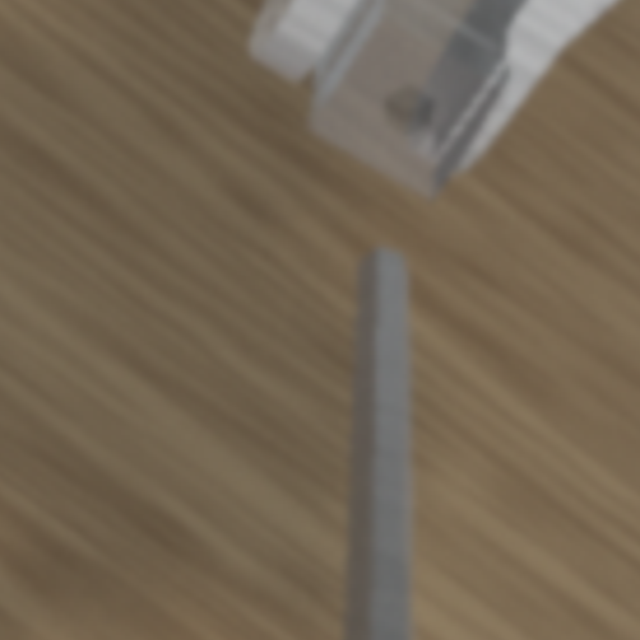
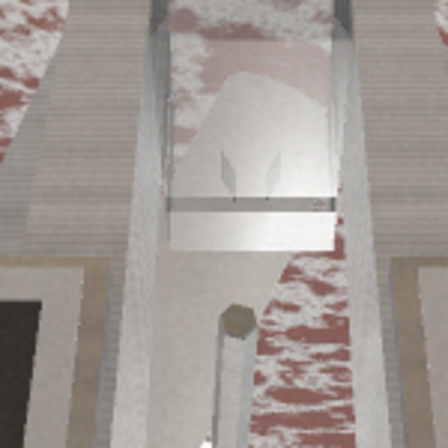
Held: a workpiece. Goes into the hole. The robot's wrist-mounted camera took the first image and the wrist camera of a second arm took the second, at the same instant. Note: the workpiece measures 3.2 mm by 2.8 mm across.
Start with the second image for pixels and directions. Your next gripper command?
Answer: Tilt the workpiece's back end 3° right and 7° to the far side, pivoting on its tip. Turn it 13° clockwise, as seen from its back end. Shift the workpiece 0.9 mm right. Then guide it straight in.
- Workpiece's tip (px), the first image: (383, 270)
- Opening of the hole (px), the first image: (408, 111)
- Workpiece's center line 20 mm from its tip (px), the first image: (381, 421)
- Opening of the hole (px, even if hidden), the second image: (250, 180)
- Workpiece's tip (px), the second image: (238, 320)
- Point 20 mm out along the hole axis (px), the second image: (250, 316)
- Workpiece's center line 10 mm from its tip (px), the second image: (233, 388)
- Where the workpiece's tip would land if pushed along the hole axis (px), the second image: (236, 173)
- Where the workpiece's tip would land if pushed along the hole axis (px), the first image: (392, 109)

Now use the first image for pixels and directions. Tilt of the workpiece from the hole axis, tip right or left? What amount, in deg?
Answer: 1° left
